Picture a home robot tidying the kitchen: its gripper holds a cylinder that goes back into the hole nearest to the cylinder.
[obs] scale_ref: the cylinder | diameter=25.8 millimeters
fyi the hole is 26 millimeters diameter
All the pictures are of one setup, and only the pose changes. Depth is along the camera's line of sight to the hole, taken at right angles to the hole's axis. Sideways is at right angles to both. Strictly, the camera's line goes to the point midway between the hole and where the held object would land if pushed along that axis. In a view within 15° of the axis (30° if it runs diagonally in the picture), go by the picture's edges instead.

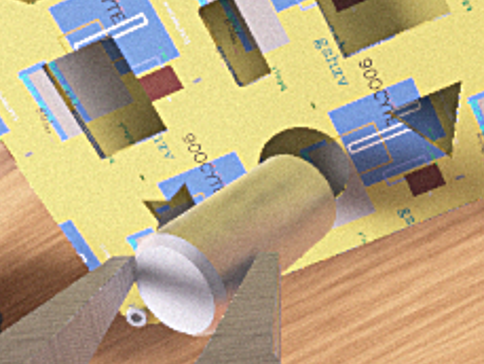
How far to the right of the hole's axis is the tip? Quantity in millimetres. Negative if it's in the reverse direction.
1
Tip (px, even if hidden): (298, 195)

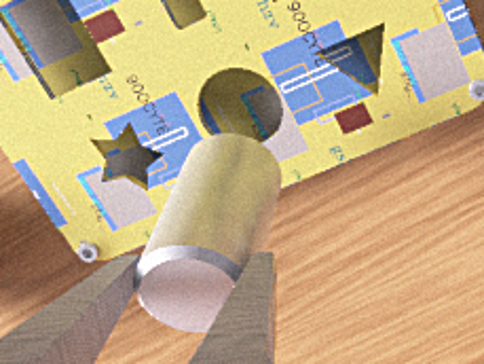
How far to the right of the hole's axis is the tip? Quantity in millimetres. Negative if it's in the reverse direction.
5
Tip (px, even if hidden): (235, 170)

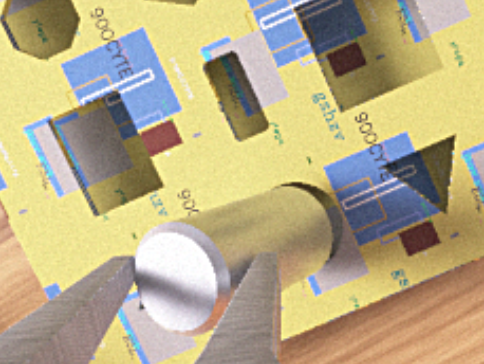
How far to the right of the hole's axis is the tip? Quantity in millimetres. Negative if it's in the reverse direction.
0
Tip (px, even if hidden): (294, 231)

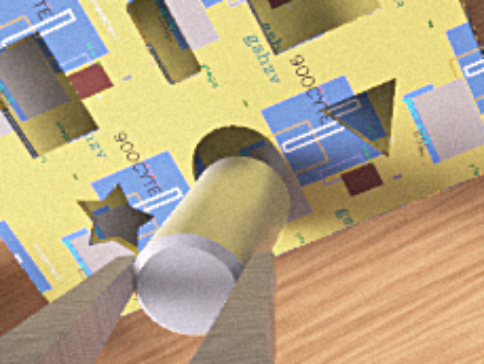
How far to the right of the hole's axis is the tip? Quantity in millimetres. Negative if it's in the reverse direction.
6
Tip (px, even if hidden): (245, 197)
